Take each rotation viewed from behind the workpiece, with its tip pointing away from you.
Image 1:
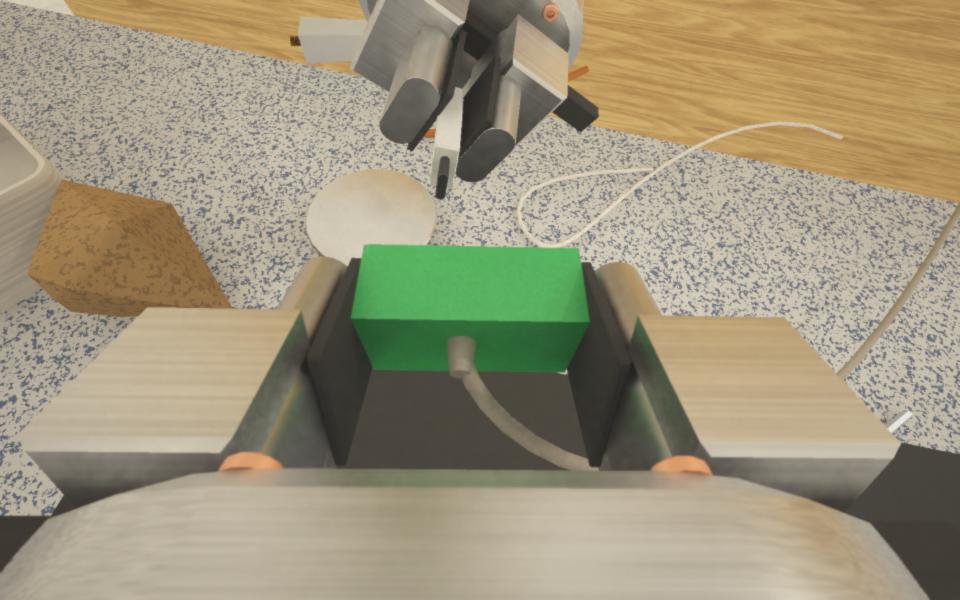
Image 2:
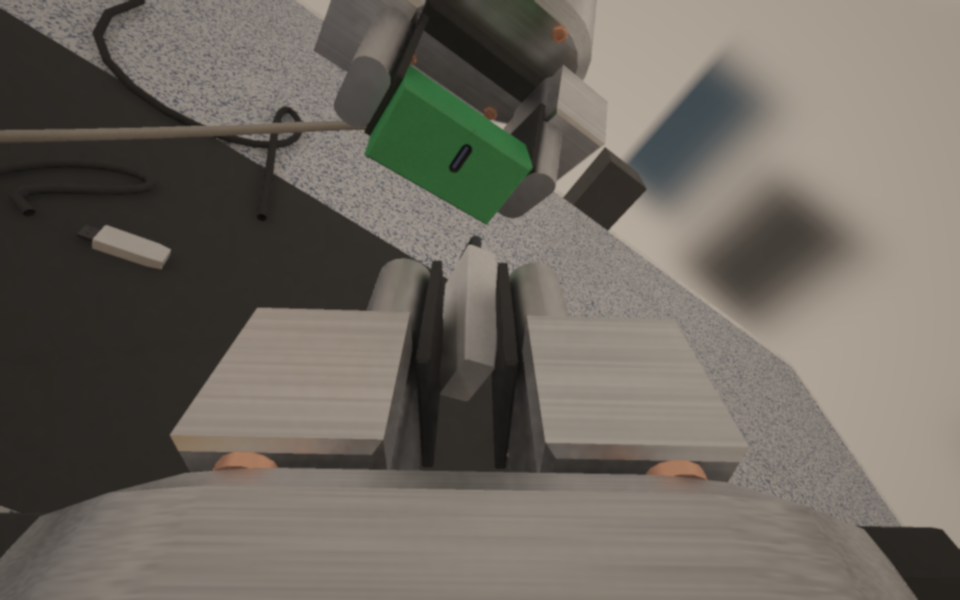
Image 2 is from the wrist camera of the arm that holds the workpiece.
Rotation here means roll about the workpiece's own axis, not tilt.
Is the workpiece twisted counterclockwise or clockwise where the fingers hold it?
clockwise
